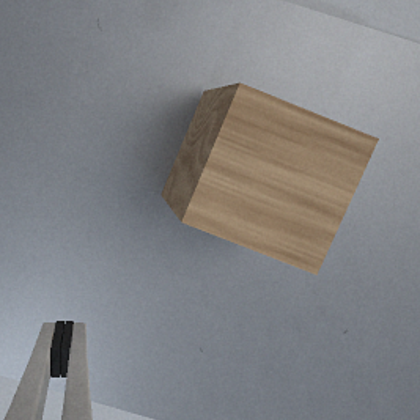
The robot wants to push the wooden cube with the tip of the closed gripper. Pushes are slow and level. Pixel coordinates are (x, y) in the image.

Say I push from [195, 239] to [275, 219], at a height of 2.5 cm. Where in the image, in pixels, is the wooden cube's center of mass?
[253, 171]

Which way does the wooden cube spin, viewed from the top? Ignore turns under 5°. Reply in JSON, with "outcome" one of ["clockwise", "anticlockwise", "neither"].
{"outcome": "anticlockwise"}
